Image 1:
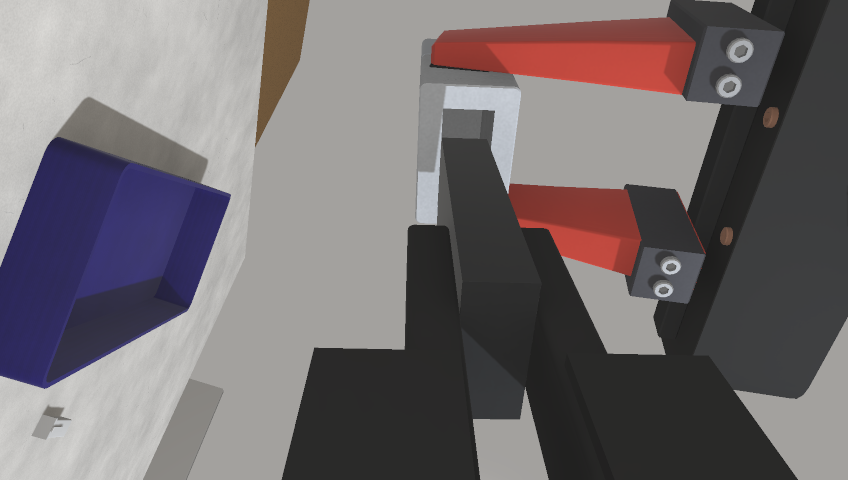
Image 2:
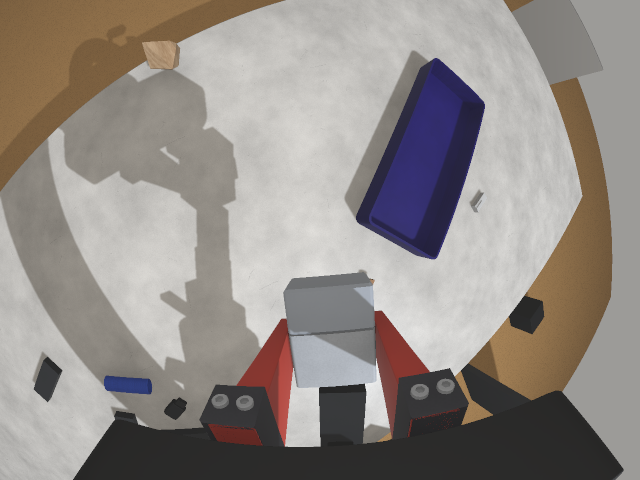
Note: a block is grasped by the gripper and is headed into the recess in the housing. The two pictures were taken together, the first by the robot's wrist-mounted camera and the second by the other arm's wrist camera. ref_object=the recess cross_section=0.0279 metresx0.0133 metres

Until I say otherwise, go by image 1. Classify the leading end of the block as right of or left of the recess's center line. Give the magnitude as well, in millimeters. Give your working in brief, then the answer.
Tip at (460, 187), recess at (464, 160)
Gap along the axis ≈ 11.1 mm
Pushed straight in, it lands at (458, 169)
Its miss has a component of 7.3 px left
Scale that way ≈ 3.73 px/mm
Offset = 7.3 / 3.73 = 2.0 mm
So: left, 2.0 mm
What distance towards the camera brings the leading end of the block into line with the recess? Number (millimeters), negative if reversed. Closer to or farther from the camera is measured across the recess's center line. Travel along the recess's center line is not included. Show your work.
Image 1: tip at (460, 187), recess at (464, 160)
Image 2: tip at (342, 387), recess at (336, 373)
Let g be the gap along the axis, d the offset away from image 1's camera, and s the offset to the right in image 1
s ≈ -1.9 mm
In image 1 it looks 6.6 mm out along the axis: 0.4 g + 0.92 d + 0.01 s = 6.6
In image 2 it looks 8.6 mm out along the axis: 0.84 g + 0.11 d + 0.53 s = 8.6
Solving: g = 11.1 mm, d = 2.4 mm
So: 2.4
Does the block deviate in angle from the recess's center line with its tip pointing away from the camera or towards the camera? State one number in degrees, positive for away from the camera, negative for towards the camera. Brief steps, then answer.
If it were straight, the block would be seen about 26° from end-on
It's seen about 23° from end-on
Its back end leans 26 - 23 = 3° towards the camera, so its tip points away from the camera
So: 3
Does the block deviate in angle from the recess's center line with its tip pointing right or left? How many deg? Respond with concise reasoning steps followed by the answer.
Tip at (460, 187)
50 mm back along its center line: (481, 295)
If it were straight, that would be at (473, 311)
The difference has a component of 9.7 px right
At about 5.68 px/mm, that's 9.7 / 5.68 = 1.7 mm
Its back end leans asin(1.7 / 50) = 2° that way, so its tip points left
So: left, 2 degrees
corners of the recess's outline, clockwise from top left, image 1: (443, 108), (495, 110), (484, 207), (437, 205)
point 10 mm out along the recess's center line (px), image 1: (467, 176)
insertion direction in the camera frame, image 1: [0.01, -0.52, 0.85]
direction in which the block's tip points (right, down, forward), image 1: [-0.02, -0.46, 0.89]
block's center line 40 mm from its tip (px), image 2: (341, 436)
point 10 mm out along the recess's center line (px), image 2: (337, 387)
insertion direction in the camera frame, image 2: [-0.10, -0.99, -0.07]
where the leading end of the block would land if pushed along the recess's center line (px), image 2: (341, 371)
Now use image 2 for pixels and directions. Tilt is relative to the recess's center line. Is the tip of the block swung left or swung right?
It's swung right.
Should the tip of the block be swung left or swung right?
It should be swung left.
